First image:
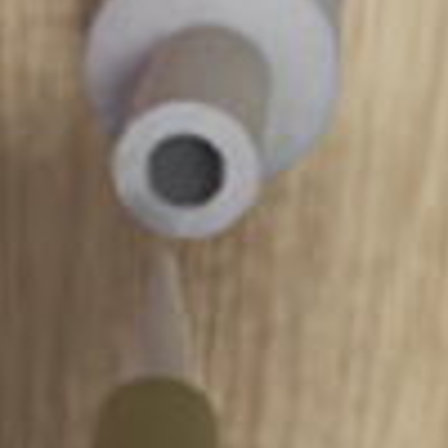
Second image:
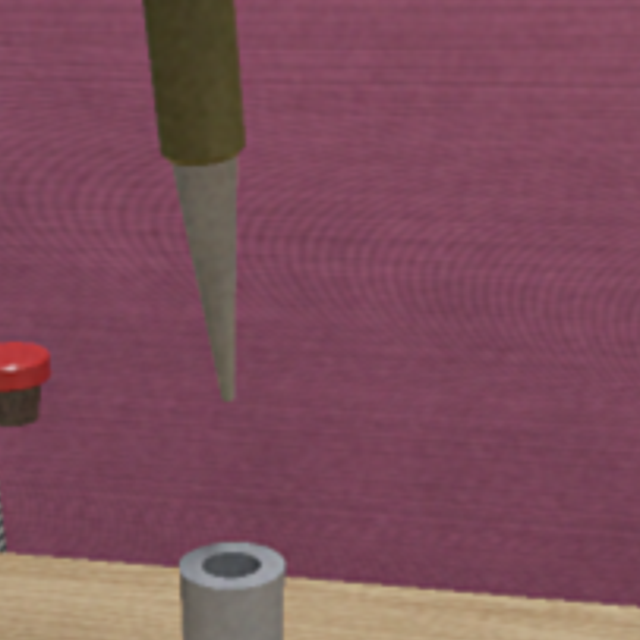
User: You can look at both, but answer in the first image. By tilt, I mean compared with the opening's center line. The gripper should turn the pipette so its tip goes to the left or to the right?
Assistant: So the tip goes to the right.
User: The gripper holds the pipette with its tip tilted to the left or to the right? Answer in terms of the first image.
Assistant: The tip is tilted to the left.
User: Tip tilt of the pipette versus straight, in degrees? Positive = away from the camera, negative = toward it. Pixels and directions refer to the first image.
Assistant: -2°
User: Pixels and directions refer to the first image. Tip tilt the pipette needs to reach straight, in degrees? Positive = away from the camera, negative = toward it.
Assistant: +2°
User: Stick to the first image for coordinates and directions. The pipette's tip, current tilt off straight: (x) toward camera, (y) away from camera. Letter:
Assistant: x
